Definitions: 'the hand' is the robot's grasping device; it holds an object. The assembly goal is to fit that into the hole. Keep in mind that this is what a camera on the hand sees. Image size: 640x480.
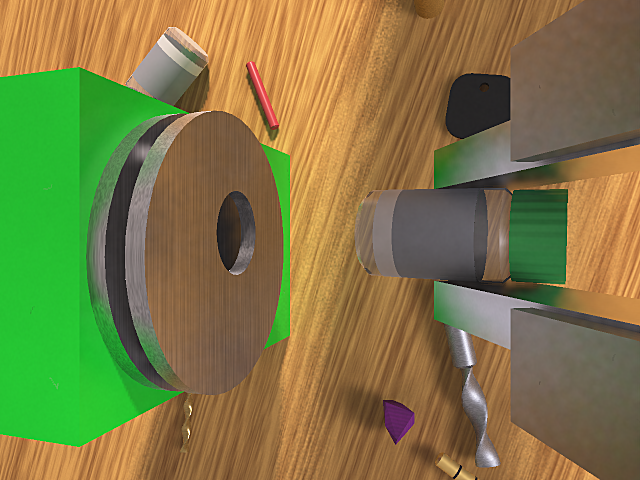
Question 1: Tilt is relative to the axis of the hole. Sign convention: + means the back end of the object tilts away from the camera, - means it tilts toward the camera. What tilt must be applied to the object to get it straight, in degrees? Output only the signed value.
+8
